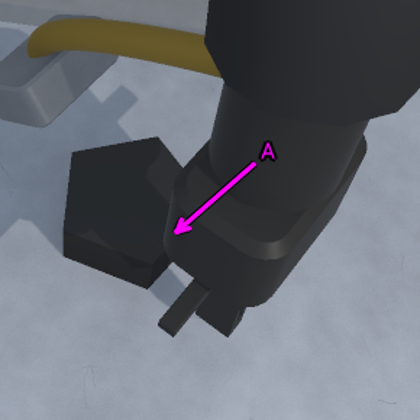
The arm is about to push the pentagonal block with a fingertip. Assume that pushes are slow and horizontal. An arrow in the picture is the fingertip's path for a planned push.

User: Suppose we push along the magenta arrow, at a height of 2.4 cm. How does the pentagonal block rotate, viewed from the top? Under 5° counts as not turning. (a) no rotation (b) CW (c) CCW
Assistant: b
